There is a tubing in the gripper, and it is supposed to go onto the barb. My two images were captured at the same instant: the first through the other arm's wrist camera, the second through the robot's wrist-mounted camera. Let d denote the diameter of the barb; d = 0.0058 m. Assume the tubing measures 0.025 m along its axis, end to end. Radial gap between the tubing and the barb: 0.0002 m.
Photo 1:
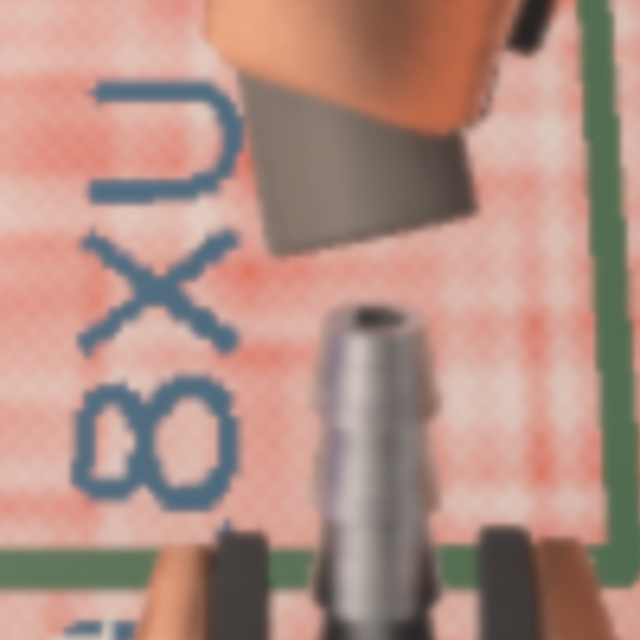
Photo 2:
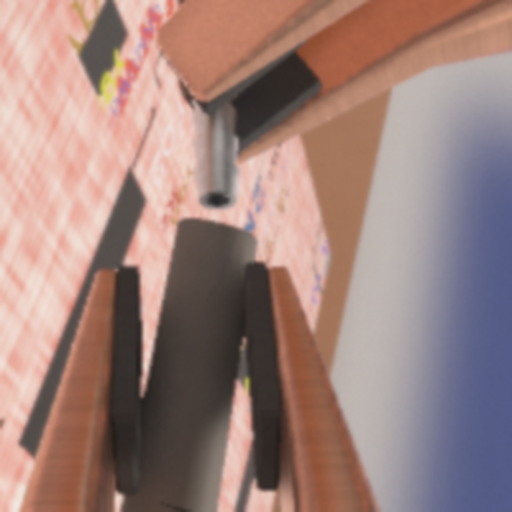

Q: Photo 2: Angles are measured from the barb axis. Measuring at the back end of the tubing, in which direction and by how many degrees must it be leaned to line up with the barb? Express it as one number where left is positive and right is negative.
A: -13.8°
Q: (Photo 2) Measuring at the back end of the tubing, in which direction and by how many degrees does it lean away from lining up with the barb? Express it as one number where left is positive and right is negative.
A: +13.8°
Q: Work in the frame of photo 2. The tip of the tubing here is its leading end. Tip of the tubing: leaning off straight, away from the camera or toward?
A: Toward
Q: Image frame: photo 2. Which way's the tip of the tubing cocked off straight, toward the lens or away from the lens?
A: Toward
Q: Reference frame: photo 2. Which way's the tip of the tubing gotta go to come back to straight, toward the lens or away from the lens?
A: Away
